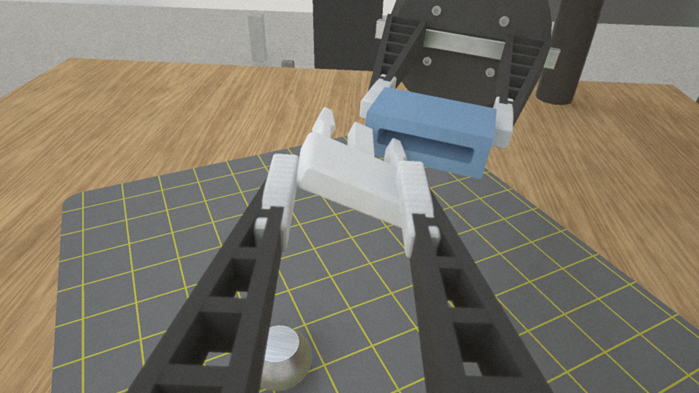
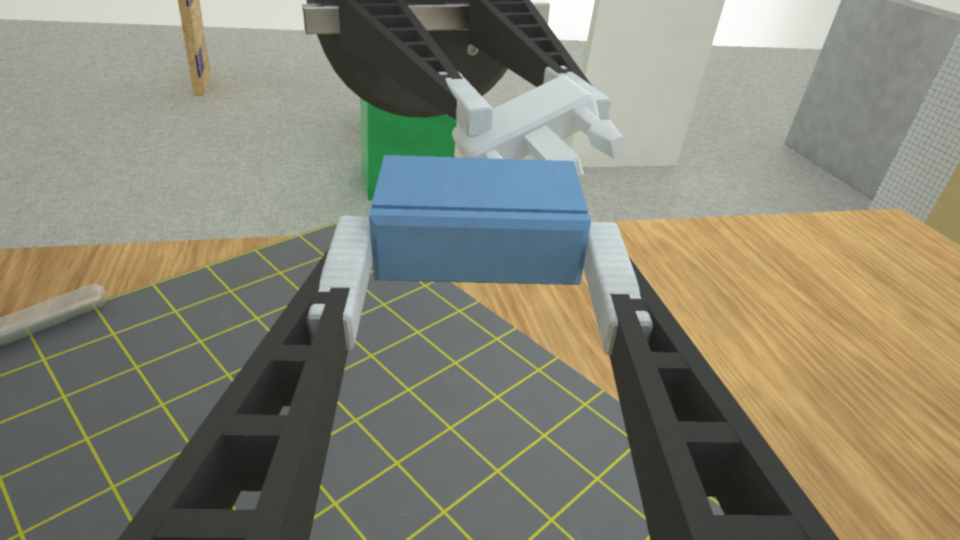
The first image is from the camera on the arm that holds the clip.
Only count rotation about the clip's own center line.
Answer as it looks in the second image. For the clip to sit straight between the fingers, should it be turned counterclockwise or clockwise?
clockwise
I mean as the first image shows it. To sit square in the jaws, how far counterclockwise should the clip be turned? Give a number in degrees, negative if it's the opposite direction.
23
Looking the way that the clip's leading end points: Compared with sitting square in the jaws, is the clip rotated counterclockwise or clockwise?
clockwise
